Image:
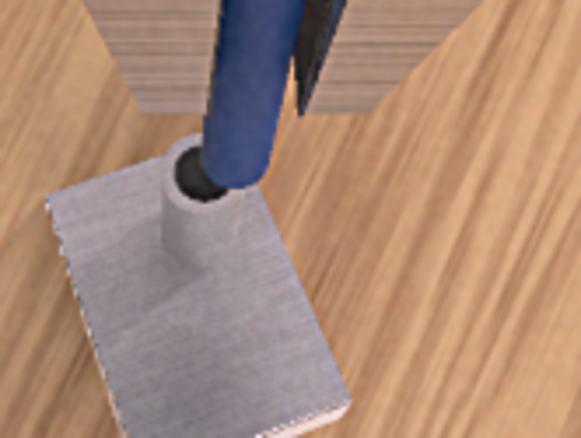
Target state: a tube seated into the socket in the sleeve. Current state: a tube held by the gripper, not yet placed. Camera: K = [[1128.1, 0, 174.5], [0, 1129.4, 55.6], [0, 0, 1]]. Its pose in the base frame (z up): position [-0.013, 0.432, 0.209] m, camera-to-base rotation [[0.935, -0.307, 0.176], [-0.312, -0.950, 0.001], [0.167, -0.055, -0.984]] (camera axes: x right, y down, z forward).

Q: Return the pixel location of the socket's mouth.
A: (204, 173)
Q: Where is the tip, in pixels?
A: (235, 156)
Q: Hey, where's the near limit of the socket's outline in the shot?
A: (200, 202)
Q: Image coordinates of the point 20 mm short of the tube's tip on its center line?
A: (245, 87)
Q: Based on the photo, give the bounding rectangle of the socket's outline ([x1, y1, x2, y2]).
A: [173, 144, 235, 202]
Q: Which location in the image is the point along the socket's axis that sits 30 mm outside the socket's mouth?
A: (212, 84)
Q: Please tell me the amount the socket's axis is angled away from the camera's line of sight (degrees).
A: 22.0
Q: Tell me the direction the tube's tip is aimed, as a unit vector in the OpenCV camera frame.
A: [-0.01, 0.47, 0.88]
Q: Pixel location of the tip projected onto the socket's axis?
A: (211, 102)
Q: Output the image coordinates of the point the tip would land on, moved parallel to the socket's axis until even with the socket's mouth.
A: (224, 222)
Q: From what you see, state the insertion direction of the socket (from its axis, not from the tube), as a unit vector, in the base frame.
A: [0.00, -0.44, -0.90]
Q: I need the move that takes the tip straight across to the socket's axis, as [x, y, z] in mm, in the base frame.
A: [-0.1, 7.4, -3.6]
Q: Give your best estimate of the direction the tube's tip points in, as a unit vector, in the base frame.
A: [0.00, -0.44, -0.90]
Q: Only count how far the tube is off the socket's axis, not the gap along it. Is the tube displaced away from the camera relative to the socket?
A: No
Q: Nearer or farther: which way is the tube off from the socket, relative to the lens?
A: Nearer
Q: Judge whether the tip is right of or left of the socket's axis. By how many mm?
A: 4.0 mm right
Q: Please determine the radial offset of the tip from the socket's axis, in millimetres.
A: 8.2
